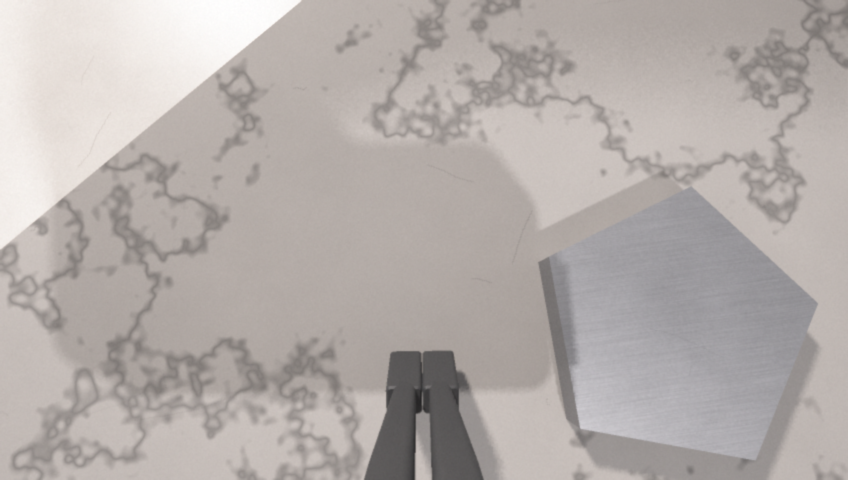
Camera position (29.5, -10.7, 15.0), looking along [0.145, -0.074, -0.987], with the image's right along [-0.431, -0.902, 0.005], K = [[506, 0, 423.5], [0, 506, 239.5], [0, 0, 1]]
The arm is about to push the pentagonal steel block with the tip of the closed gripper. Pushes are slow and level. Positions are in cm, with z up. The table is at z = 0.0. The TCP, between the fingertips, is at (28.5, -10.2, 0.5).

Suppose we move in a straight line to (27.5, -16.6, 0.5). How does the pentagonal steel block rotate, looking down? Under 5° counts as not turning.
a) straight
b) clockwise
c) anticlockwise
b

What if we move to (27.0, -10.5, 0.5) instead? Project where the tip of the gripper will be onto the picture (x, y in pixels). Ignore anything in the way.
(454, 407)
